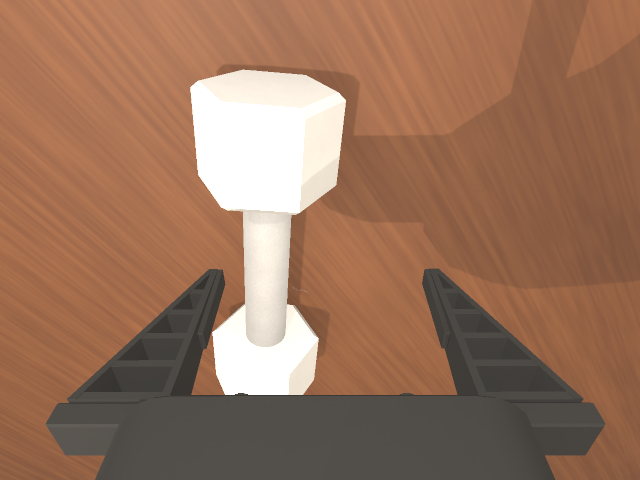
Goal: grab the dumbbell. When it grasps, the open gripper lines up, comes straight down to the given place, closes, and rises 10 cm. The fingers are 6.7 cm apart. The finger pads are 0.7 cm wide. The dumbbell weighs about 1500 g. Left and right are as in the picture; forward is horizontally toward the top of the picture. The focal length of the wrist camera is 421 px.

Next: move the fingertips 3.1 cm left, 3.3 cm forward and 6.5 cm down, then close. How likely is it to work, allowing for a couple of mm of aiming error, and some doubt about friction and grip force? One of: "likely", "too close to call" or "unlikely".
unlikely
